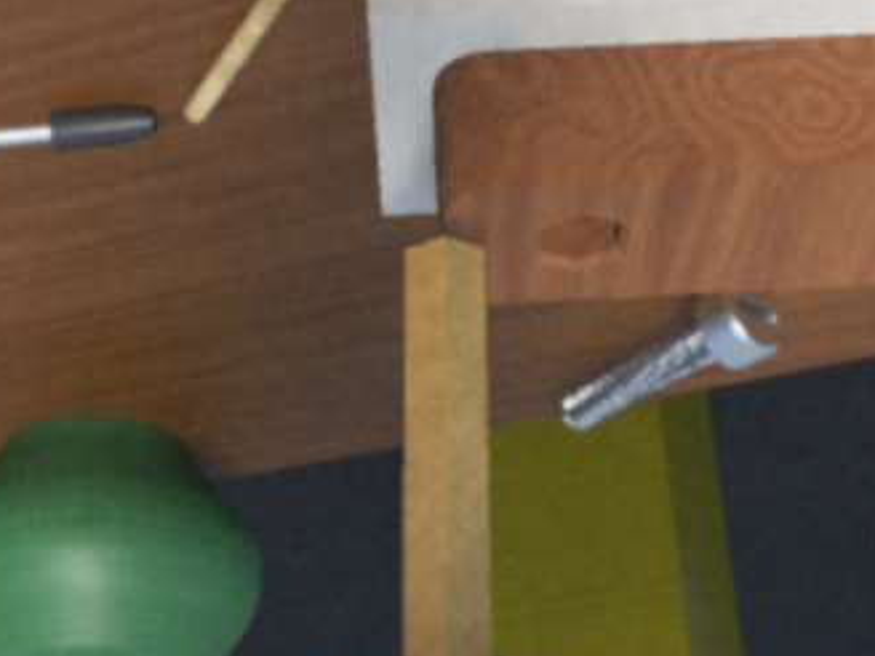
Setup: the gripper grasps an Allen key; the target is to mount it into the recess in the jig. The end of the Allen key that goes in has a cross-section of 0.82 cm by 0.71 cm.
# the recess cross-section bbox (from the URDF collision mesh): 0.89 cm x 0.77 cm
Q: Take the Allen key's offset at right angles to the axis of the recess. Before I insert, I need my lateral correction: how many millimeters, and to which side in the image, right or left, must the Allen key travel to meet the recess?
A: 13 mm, right
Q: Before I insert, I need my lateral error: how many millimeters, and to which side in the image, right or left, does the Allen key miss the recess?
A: 13 mm, left
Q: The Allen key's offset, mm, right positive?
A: -13 mm
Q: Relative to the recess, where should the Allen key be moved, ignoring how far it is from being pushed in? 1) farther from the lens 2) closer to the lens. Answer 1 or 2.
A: 1
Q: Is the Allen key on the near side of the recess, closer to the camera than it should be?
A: Yes
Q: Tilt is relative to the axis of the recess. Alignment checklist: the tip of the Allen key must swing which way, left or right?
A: left
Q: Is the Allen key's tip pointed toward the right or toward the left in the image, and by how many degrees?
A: Toward the right, 3°
